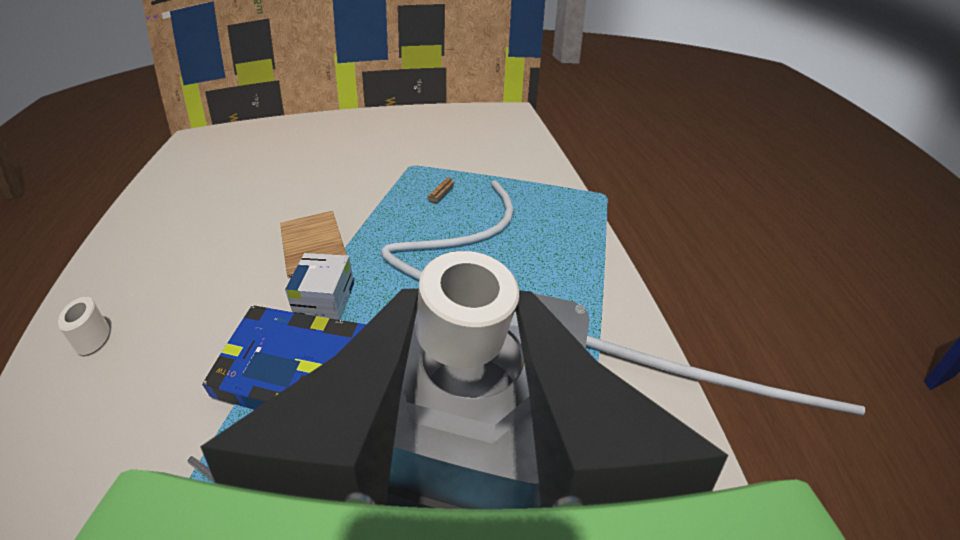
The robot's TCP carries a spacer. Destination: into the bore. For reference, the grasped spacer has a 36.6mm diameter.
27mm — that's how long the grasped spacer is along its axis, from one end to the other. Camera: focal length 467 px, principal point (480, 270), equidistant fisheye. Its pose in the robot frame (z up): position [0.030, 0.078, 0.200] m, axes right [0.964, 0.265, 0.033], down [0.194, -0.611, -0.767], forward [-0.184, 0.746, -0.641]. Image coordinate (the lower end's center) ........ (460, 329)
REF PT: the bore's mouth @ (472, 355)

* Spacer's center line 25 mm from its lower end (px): (469, 288)
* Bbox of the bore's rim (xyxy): [422, 319, 521, 395]
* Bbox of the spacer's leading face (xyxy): [415, 295, 504, 368]
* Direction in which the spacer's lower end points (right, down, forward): [-0.16, 0.69, 0.71]
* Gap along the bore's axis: 8.7 mm
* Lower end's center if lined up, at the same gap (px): (472, 341)
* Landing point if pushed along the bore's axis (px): (460, 343)
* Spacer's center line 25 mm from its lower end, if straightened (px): (460, 283)
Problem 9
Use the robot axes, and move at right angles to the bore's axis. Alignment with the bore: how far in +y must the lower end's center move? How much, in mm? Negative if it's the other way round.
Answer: -4.6
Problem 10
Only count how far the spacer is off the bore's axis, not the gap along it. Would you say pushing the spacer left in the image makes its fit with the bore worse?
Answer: Yes
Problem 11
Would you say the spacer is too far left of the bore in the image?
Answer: Yes
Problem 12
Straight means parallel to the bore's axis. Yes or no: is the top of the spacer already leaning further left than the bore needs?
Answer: no
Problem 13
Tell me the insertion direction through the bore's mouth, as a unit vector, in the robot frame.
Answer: [0.00, 0.00, -1.00]
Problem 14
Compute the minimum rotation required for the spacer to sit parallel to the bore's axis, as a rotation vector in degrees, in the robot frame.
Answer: [-4, -8, 0]
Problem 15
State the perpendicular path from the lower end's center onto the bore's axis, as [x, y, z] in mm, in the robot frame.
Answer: [6.3, -4.6, 0.0]
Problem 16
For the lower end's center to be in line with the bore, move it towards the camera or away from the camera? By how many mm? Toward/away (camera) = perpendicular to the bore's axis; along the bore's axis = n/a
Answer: Towards, 6.2 mm
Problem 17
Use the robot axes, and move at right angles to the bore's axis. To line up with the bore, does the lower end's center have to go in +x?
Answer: Yes
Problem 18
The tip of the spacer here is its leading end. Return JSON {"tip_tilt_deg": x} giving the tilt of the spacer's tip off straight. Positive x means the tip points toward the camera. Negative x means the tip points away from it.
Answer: {"tip_tilt_deg": -6}
